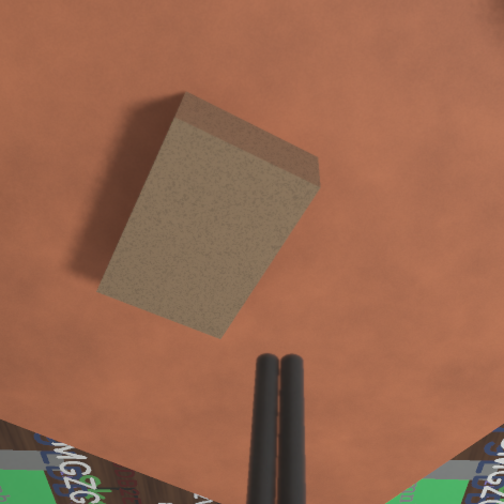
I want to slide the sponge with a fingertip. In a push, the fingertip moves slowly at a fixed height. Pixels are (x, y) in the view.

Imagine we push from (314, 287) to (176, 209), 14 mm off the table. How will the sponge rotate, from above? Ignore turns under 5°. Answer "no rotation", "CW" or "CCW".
no rotation
